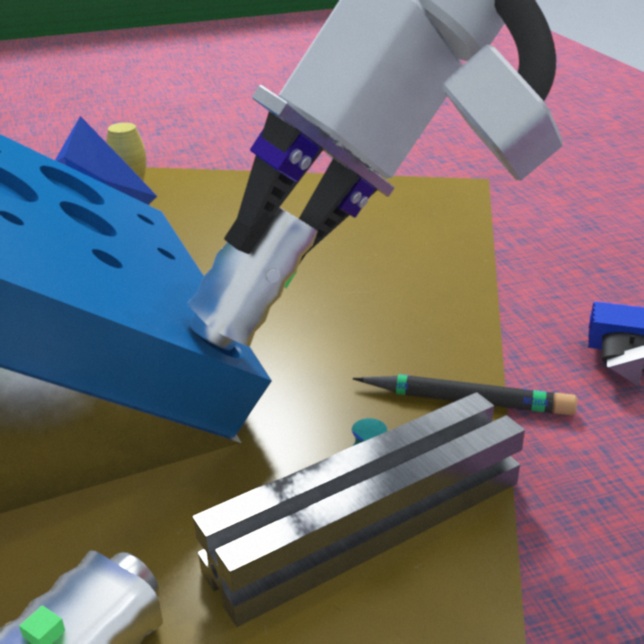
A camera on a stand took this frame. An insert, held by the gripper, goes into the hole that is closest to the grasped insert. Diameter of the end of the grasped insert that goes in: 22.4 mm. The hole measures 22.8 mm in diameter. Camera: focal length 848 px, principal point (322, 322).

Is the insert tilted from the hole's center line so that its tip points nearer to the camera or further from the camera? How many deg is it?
nearer, 7.8°
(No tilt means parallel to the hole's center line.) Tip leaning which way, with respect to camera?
Toward the camera.
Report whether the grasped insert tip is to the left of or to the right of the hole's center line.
left
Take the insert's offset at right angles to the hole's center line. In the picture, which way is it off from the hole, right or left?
left
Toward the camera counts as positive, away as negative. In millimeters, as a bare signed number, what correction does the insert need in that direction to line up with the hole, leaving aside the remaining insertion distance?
-8
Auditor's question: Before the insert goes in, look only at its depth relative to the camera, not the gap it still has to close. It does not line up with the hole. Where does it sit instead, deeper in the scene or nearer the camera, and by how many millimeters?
Nearer the camera, 8 mm
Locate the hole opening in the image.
(219, 341)
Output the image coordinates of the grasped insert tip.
(210, 337)
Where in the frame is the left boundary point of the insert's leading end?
(189, 324)
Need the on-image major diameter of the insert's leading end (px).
48 px
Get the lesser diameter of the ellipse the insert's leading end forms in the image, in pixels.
9 px
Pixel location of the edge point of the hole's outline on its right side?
(240, 355)
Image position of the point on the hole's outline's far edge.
(223, 335)
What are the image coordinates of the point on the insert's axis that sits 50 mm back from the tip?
(268, 241)
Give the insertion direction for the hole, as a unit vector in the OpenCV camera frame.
[-0.55, 0.81, 0.23]
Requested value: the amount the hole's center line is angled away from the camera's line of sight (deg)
71.9°
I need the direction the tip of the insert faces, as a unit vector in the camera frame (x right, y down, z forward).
[-0.53, 0.84, 0.10]
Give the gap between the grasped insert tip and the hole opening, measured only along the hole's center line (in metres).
0.002 m
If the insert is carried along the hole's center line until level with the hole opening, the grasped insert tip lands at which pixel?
(207, 341)
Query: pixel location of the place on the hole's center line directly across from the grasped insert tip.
(222, 337)
